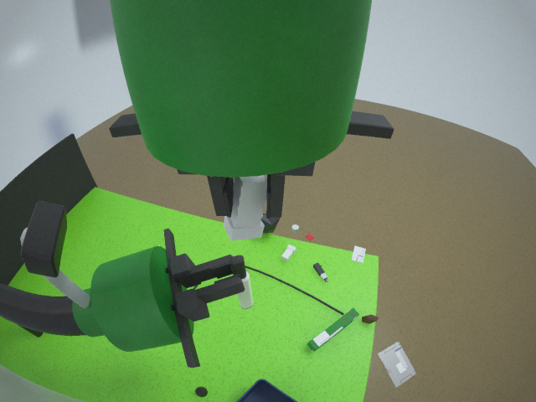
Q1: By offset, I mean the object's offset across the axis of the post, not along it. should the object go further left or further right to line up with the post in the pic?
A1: further left

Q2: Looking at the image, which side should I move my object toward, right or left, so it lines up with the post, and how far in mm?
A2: Left, 7.1 mm

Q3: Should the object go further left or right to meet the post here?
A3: left

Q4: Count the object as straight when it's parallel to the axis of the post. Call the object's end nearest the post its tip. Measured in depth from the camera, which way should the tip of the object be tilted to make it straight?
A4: Away from the camera

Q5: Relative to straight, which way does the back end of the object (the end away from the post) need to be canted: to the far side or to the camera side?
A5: Camera side

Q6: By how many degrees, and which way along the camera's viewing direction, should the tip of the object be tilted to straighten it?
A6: 16° away from the camera

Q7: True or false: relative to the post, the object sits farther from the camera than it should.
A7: True

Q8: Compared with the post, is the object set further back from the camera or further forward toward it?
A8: Further back

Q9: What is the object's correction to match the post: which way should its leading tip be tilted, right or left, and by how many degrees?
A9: Right, 15 degrees

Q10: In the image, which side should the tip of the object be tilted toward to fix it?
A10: Right

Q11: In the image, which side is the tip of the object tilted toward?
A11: Left

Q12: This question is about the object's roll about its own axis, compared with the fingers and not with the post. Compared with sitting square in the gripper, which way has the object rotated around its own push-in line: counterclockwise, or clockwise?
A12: It has rotated counterclockwise, by 25 degrees.

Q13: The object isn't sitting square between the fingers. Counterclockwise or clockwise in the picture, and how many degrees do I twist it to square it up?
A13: Clockwise, 25°
